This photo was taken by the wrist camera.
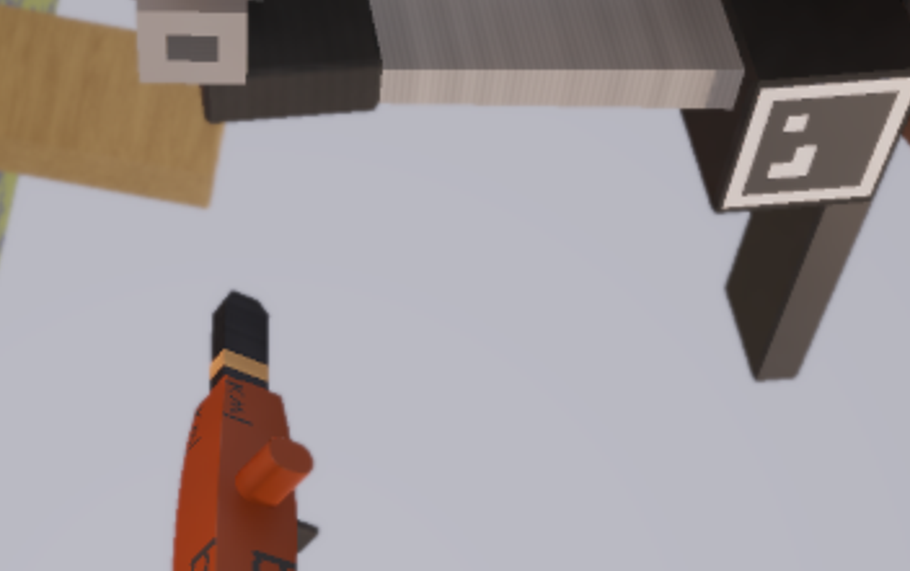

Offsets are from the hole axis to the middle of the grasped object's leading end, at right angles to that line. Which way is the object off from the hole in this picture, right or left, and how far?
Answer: Right, 4.8 mm
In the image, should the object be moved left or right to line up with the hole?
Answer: Left
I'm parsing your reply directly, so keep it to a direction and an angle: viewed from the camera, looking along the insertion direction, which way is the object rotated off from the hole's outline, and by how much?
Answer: clockwise 29.4°
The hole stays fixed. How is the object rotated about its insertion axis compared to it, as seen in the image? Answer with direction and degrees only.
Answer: clockwise 29.4 degrees
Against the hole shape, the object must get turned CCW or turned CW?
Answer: CCW
